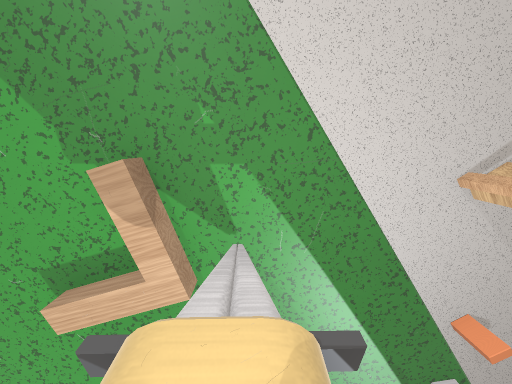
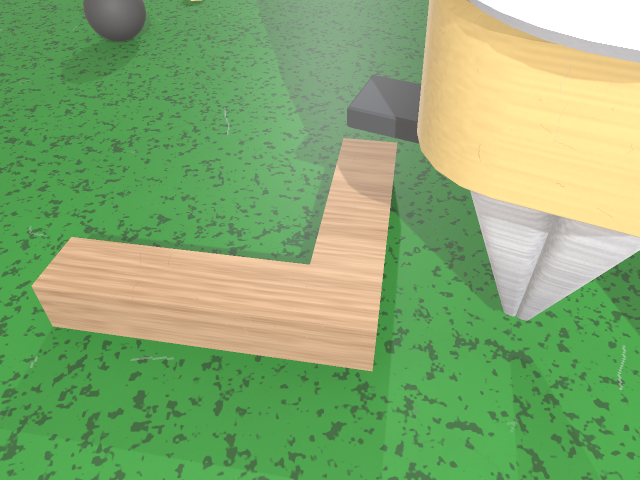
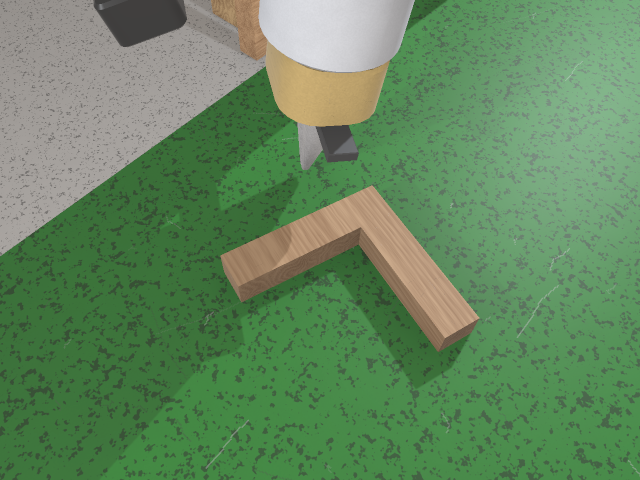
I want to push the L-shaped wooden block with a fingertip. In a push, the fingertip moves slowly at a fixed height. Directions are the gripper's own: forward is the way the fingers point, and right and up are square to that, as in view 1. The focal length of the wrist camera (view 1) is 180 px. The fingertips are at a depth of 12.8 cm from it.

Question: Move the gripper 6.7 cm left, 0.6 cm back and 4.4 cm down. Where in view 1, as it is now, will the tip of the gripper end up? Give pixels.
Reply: (151, 298)

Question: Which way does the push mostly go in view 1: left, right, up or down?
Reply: left

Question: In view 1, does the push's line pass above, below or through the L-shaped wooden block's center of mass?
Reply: Below it

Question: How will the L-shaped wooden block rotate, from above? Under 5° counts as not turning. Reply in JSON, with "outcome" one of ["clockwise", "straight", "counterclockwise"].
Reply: {"outcome": "clockwise"}
